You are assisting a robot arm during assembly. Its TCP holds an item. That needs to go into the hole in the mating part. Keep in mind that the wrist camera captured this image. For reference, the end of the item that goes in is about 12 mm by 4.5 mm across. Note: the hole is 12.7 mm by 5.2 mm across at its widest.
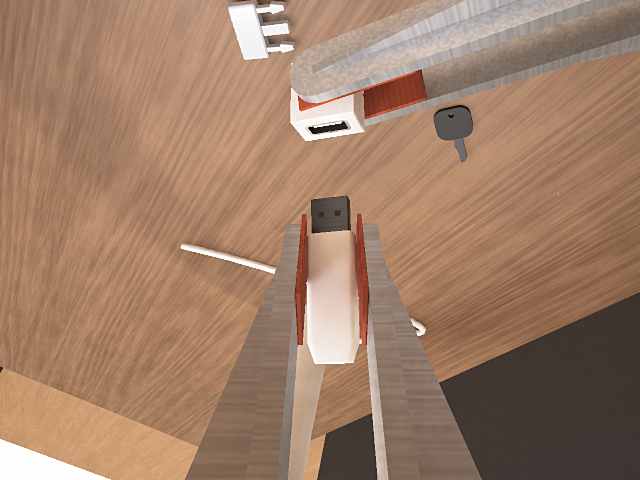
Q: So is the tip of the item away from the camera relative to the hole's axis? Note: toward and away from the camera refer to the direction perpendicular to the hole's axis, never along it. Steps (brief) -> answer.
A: Tip at [330, 199], hole at [328, 127]
Gap along the axis ≈ 24.2 mm
Pushed straight in, it lands at [330, 132]
Its miss has a component of 4.1 px away from the camera
Scale that way ≈ 1.43 px/mm
Offset = 4.1 / 1.43 = 2.9 mm
Answer: Yes
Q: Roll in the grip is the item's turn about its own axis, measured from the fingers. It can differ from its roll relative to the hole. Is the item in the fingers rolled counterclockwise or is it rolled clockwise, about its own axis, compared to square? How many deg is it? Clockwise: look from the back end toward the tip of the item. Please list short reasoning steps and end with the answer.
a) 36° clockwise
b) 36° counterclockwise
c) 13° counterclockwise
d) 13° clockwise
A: Across its tip, its midline runs from [312, 201] to [348, 197]
Square in the fingers, that would run from [312, 200] to [349, 199]
So it's rolled about 13° counterclockwise
Answer: c
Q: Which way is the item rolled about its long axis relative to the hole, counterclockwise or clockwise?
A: Clockwise
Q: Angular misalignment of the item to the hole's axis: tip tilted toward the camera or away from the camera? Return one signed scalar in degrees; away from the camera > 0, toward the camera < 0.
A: 2
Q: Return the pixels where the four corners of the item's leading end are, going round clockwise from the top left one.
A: [310, 199], [347, 195], [350, 200], [314, 204]
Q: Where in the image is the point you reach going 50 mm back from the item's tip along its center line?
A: [333, 358]
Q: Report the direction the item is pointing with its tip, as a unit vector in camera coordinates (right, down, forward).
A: [-0.01, -0.96, 0.30]
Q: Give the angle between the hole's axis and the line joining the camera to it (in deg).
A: 62°
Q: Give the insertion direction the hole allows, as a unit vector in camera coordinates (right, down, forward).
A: [0.00, -0.96, 0.27]
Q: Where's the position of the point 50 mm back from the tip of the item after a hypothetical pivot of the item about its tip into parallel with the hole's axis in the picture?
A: [331, 358]
